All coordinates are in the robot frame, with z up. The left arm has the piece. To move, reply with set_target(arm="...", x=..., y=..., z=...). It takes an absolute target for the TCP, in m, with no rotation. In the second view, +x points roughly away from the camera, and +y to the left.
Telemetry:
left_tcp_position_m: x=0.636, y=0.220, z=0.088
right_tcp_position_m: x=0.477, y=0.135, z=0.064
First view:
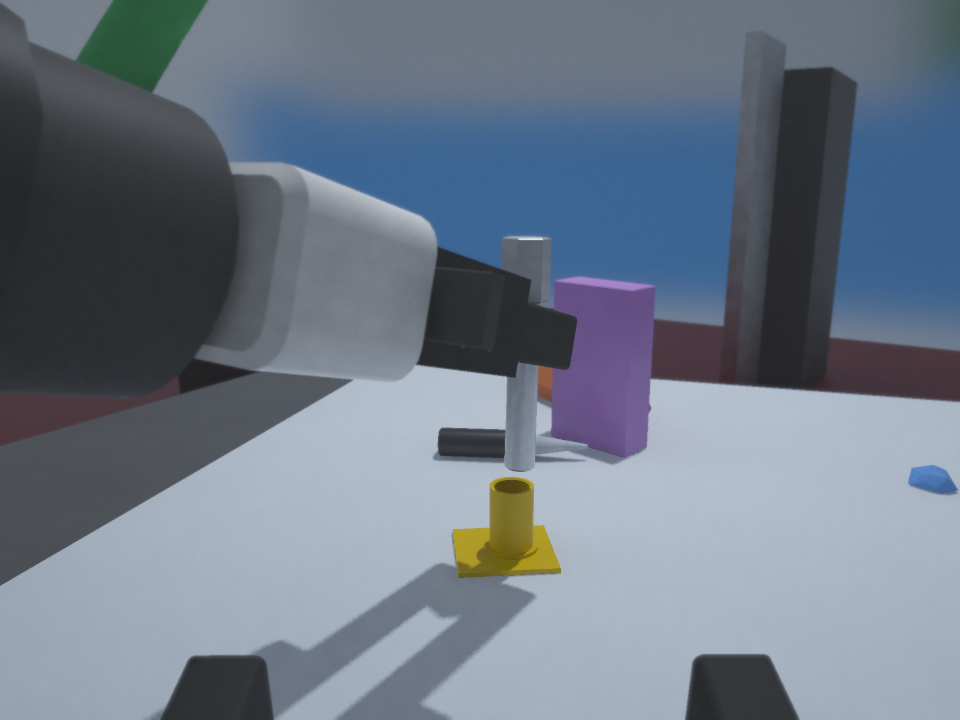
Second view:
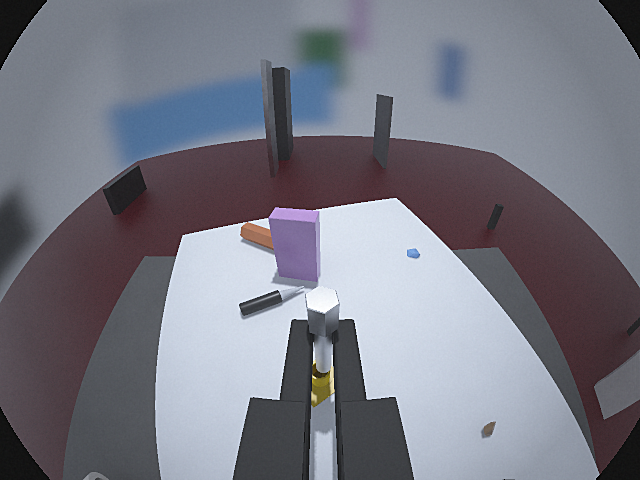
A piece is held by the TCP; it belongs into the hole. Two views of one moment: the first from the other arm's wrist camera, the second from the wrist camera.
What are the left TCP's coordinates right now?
x=0.636, y=0.220, z=0.088
